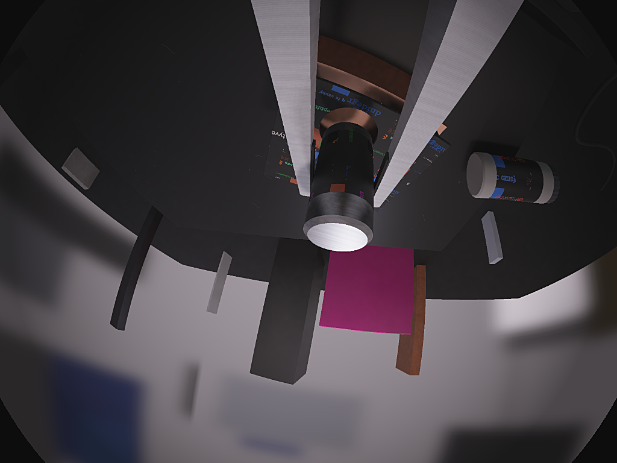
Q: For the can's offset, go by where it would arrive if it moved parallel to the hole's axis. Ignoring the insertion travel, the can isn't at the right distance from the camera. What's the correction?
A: Move it farther from the camera.
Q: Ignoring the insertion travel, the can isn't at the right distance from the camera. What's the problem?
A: It's too close to the camera.
